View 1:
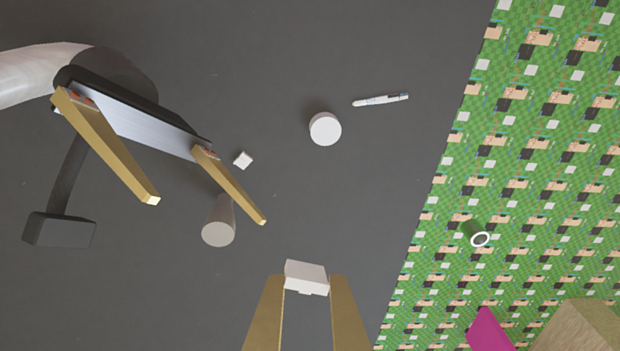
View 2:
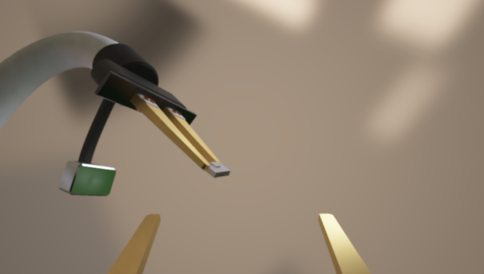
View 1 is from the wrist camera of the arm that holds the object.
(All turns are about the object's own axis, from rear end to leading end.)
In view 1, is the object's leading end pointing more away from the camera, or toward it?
away
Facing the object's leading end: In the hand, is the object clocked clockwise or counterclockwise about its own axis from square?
counterclockwise
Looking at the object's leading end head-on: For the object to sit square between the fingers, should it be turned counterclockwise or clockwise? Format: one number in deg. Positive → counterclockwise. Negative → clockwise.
-17
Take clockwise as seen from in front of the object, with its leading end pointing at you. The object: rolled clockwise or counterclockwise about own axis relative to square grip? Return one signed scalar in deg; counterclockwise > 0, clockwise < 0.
17
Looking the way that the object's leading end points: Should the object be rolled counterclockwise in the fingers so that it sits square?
yes
